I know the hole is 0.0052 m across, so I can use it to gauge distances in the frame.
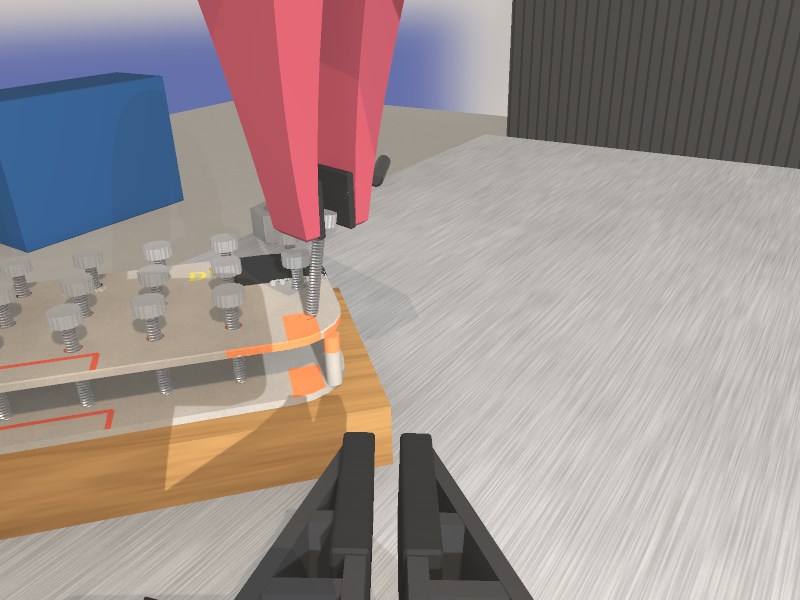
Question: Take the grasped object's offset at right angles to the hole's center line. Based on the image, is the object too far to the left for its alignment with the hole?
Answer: No
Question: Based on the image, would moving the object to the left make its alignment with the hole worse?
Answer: No
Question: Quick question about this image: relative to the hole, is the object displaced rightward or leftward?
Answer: It's displaced rightward.
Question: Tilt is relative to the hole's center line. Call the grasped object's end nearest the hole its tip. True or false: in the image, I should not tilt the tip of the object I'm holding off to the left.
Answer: True
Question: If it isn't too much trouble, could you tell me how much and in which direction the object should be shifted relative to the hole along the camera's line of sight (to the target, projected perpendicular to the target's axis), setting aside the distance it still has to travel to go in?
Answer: 2.2 mm away from the camera
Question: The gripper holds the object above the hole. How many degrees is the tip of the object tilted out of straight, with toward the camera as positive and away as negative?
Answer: +6°
